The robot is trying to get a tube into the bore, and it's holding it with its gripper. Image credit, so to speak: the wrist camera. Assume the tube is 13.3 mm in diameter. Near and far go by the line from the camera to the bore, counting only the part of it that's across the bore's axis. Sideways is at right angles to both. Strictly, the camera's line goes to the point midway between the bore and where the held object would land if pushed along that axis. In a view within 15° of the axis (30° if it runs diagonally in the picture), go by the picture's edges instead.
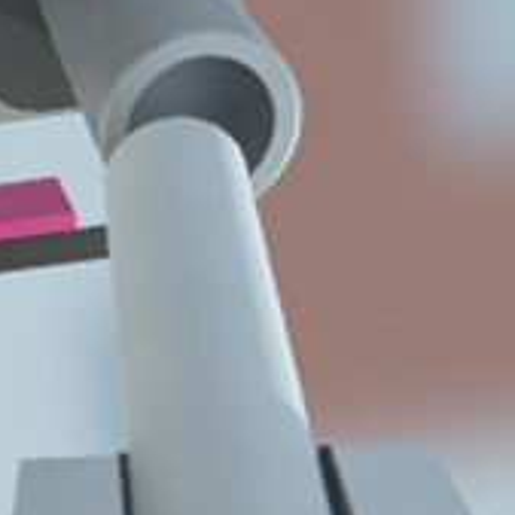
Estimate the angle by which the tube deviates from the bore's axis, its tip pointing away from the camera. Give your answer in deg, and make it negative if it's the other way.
-3

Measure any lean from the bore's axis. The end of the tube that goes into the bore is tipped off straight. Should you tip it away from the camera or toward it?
away

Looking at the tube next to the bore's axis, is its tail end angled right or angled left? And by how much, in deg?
left, 9 degrees

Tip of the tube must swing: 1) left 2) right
1

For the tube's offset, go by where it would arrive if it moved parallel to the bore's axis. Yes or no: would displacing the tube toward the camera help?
Yes

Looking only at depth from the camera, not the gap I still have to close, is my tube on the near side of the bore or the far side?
It's on the far side.

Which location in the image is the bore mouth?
(200, 131)

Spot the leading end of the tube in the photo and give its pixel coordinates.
(174, 181)

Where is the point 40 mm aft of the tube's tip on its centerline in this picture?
(223, 483)

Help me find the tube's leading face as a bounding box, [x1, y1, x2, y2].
[104, 117, 245, 240]

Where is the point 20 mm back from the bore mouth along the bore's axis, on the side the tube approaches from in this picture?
(256, 225)

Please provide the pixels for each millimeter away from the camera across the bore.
9.6

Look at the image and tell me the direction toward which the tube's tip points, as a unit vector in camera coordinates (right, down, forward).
[0.01, -0.70, 0.72]

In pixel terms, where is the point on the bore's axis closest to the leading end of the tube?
(207, 142)

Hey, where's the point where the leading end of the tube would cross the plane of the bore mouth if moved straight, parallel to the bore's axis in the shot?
(168, 170)
